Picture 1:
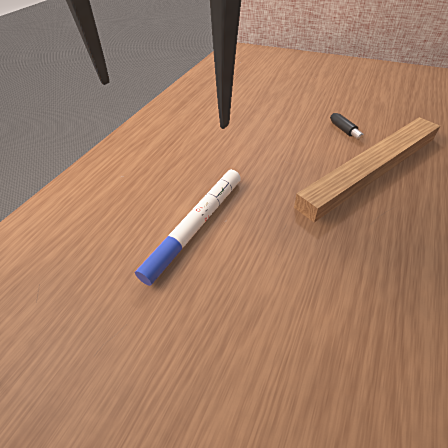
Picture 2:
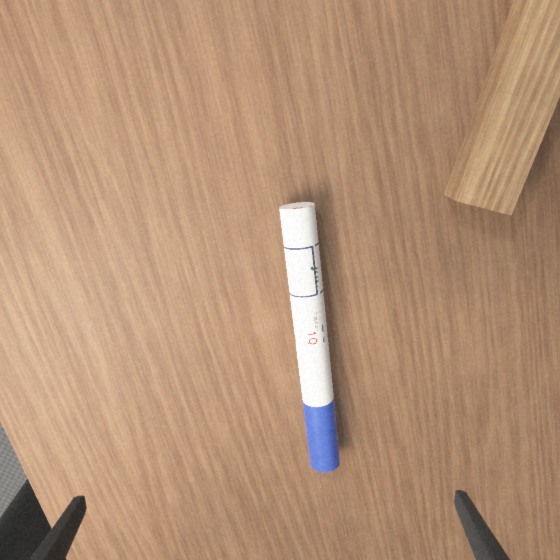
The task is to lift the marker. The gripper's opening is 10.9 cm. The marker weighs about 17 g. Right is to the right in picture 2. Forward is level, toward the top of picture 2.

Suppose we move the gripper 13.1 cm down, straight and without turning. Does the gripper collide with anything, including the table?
Yes

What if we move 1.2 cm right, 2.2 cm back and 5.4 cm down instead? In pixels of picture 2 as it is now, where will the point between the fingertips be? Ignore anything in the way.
(301, 444)
